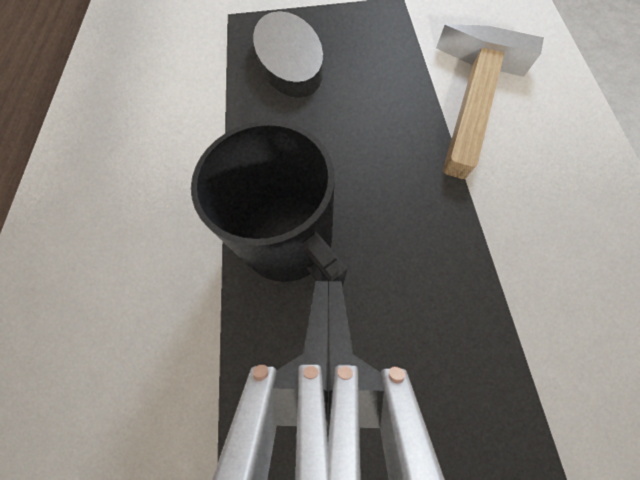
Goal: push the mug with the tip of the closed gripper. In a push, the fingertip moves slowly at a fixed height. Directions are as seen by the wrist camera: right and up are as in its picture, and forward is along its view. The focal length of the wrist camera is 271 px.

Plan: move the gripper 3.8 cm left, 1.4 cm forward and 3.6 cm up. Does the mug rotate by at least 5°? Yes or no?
Yes
